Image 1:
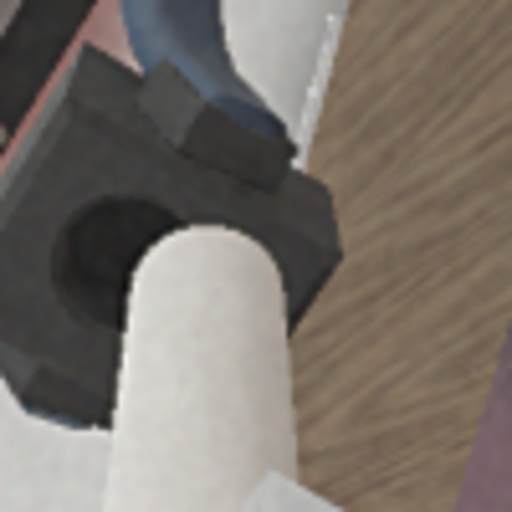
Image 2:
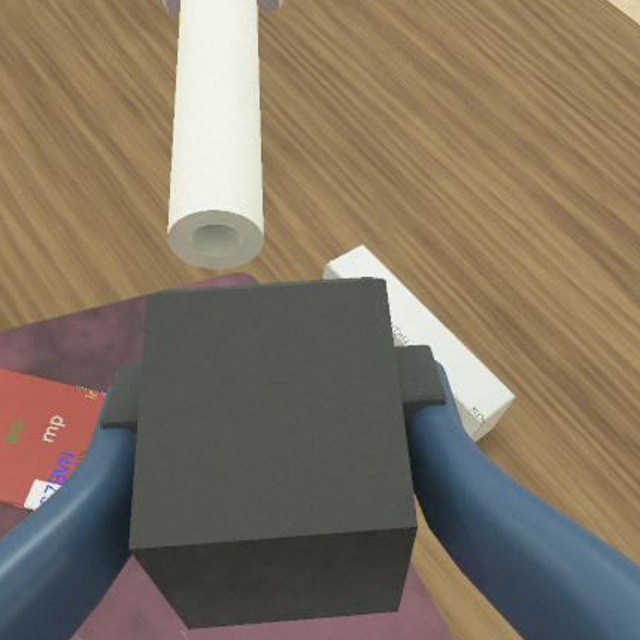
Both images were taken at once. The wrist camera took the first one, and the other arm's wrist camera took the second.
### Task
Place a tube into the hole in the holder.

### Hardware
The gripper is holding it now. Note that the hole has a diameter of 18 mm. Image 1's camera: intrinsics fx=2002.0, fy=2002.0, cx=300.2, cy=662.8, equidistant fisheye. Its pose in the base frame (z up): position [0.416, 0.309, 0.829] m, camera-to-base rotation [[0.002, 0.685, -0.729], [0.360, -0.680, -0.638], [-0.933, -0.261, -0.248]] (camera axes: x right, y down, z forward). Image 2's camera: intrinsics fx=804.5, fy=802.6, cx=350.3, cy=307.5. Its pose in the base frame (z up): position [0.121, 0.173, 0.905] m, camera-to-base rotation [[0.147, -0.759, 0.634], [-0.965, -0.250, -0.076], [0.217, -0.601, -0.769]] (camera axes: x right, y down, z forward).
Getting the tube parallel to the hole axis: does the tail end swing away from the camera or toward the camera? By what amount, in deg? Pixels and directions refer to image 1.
0°
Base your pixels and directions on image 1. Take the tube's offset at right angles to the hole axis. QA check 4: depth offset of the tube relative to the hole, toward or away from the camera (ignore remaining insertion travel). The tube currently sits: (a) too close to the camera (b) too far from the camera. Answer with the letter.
a
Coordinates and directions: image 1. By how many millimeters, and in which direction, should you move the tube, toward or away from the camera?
5.4 mm away from the camera
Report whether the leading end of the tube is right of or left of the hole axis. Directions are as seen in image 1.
right
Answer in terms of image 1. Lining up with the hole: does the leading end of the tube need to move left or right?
left
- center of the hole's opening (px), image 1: [128, 267]
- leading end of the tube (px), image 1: [207, 299]
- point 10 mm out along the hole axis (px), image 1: [125, 291]
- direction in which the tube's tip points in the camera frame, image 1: [-0.04, -0.48, 0.88]
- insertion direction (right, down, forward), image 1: [-0.04, -0.48, 0.88]
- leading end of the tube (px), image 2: [216, 240]
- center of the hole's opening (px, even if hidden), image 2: [267, 343]
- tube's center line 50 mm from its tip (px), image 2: [218, 61]
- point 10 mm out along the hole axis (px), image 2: [265, 292]
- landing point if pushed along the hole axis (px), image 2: [214, 366]
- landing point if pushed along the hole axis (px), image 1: [209, 233]
